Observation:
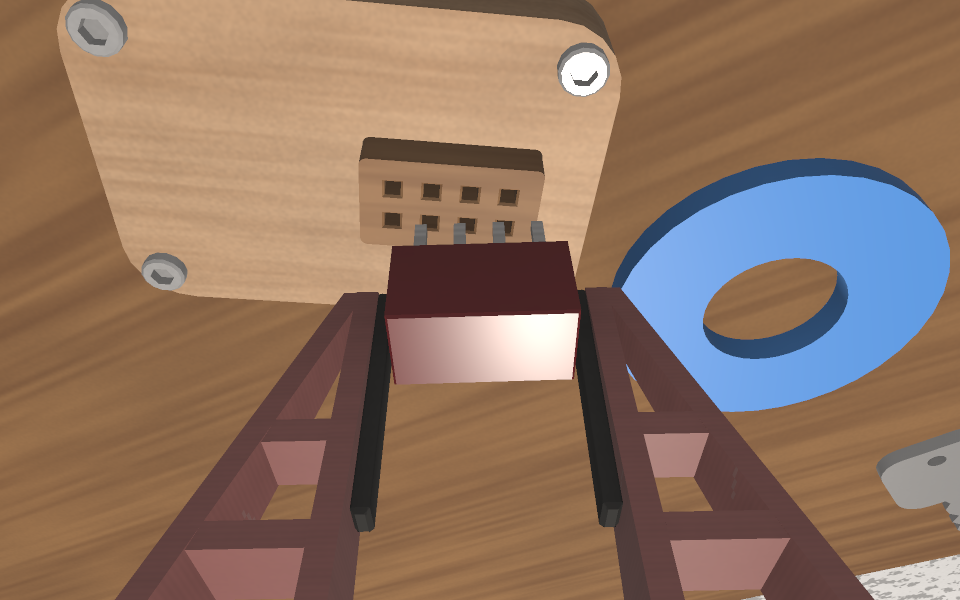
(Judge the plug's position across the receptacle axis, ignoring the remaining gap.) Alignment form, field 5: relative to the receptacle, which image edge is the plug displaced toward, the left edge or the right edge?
Right edge

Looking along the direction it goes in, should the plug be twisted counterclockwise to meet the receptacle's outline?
No.

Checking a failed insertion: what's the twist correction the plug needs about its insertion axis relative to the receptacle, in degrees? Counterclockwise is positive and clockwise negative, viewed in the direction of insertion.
-6.4°

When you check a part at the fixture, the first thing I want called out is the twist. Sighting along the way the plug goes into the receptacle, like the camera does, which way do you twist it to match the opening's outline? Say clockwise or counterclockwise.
clockwise

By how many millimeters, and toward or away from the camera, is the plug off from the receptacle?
3.6 mm away from the camera.

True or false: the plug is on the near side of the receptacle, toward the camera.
False

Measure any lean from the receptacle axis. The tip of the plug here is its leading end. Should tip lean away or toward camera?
toward

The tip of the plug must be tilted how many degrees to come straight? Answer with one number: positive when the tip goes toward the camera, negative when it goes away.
+1.9°
